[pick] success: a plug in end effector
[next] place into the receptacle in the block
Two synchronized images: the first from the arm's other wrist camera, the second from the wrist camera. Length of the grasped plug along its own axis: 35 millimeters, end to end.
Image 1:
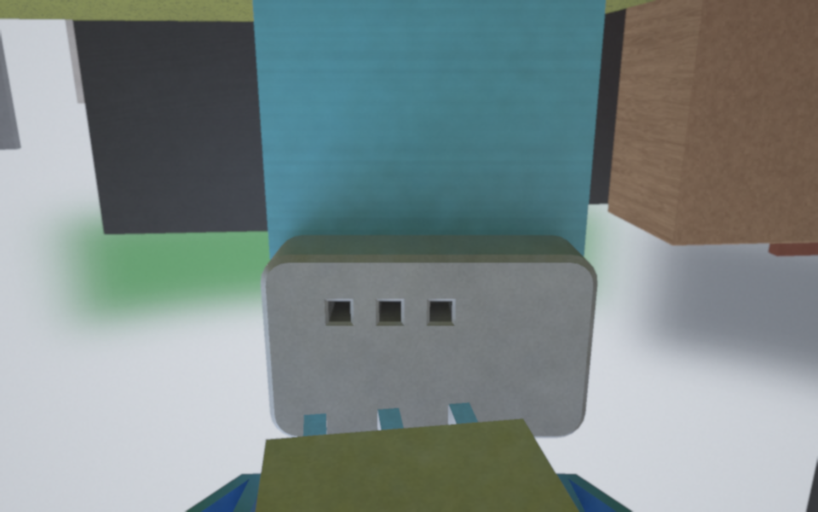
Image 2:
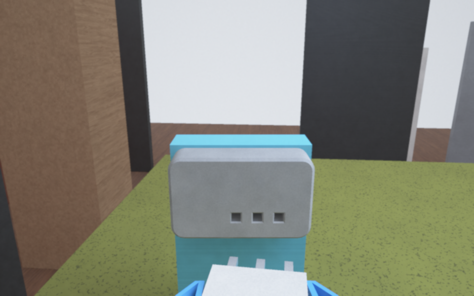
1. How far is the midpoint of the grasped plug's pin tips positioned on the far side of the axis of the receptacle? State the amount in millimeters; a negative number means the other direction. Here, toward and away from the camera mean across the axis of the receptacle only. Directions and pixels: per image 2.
-1.6
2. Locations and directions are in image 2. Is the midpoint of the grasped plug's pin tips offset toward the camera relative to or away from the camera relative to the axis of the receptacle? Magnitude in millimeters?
1.6 mm toward
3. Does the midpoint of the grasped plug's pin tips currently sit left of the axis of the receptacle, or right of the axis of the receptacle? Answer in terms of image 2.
left
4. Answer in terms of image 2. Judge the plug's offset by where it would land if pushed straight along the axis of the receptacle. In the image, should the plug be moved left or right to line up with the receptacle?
Right
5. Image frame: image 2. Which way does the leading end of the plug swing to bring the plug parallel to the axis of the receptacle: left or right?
left
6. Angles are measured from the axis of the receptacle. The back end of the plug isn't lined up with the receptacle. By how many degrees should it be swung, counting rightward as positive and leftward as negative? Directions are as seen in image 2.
+8°
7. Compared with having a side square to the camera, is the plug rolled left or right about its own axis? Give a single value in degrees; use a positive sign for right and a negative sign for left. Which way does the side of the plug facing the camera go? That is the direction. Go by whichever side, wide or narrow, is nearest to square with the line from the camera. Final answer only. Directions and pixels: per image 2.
-5
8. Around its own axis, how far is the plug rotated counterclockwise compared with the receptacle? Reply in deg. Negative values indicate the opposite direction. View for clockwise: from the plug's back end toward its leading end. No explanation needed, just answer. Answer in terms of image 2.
0
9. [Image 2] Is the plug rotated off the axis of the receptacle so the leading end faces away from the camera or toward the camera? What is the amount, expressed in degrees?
1° away
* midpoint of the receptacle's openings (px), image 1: (390, 312)
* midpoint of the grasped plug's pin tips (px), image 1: (388, 418)
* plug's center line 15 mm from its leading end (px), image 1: (399, 474)
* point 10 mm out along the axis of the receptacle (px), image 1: (388, 329)
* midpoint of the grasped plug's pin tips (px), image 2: (260, 262)
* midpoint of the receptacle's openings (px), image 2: (257, 217)
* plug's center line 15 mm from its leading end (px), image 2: (258, 285)
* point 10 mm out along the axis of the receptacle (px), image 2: (258, 226)
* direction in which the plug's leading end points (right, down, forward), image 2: [0.14, -0.28, 0.95]
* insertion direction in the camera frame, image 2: [0.00, -0.29, 0.96]
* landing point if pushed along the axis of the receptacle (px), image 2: (255, 215)
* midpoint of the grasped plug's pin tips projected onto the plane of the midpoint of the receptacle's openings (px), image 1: (394, 318)
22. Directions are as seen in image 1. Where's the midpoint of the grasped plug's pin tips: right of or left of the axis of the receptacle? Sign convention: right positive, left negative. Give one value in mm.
1.1
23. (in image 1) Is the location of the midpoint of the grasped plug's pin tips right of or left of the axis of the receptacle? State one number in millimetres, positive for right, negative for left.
1.1
